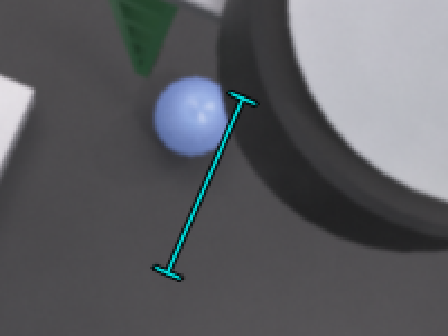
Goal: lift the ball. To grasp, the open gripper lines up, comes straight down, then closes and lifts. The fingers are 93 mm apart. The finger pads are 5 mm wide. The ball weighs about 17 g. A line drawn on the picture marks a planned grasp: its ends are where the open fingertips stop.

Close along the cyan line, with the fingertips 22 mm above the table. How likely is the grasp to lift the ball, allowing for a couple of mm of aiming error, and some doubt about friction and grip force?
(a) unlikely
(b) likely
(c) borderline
a
